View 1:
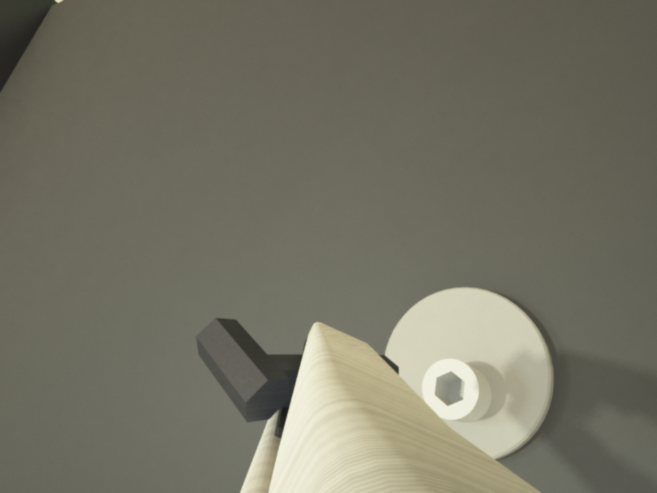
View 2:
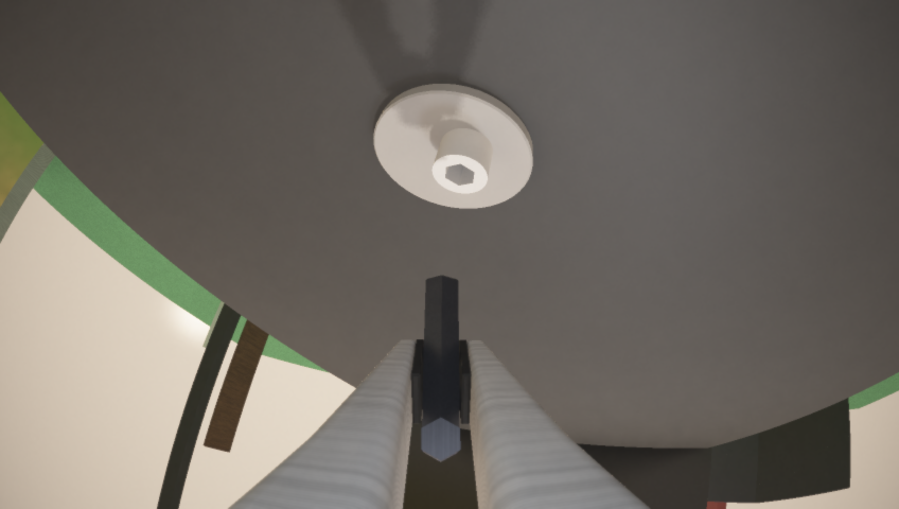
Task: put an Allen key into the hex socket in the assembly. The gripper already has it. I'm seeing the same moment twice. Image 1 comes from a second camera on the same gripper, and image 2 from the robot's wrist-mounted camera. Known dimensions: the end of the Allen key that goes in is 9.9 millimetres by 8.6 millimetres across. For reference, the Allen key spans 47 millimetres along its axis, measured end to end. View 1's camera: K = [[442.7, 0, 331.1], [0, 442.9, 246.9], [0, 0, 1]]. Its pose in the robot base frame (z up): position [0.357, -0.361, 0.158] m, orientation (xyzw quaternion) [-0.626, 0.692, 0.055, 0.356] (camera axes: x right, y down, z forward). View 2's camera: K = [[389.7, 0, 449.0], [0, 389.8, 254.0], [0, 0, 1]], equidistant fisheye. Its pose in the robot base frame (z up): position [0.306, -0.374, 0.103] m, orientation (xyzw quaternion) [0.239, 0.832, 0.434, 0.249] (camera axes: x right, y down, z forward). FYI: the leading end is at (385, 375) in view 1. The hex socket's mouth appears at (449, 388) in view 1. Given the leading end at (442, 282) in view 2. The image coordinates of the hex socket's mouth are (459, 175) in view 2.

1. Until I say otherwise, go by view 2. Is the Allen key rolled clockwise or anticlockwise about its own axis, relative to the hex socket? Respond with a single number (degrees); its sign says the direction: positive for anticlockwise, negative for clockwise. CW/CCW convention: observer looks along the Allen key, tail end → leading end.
0.8
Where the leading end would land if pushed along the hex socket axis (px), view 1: (443, 394)
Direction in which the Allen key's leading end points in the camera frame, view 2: [0.00, -0.85, 0.52]
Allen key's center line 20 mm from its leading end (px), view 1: (333, 378)
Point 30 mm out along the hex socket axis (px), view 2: (439, 252)
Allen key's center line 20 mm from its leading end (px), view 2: (441, 353)
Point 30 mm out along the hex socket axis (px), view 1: (407, 373)
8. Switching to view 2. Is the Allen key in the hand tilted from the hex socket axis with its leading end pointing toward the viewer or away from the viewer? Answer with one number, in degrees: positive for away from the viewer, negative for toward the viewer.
2.5
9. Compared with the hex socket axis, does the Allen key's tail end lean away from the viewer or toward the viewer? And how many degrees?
Toward, 2.5 deg
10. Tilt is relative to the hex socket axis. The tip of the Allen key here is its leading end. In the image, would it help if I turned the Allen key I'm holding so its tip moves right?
Yes
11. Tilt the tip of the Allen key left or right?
Right
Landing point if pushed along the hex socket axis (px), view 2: (467, 177)
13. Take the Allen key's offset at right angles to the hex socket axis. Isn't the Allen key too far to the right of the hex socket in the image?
Yes
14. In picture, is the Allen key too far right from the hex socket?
Yes
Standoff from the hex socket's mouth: 38.7 mm
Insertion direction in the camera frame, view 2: [0.21, -0.84, 0.50]
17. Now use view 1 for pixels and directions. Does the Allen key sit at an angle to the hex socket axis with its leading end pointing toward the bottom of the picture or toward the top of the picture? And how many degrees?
Up, 11.5 deg
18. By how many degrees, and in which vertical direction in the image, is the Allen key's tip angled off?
11.5° up
